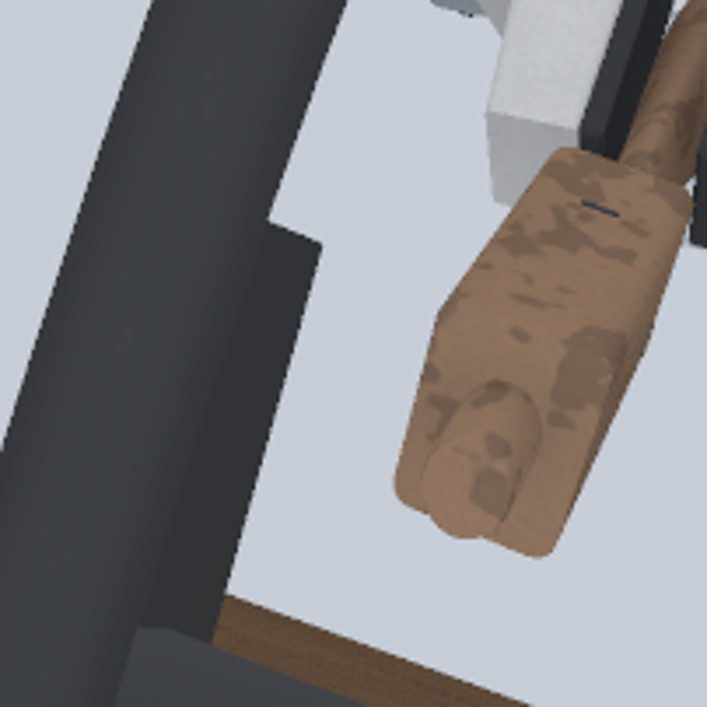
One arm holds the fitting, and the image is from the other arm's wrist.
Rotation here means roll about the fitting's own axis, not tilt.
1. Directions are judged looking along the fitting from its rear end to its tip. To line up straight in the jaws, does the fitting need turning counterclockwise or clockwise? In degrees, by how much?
Clockwise, 8 deg
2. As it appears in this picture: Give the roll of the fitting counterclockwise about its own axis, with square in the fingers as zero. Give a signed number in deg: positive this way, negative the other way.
-8
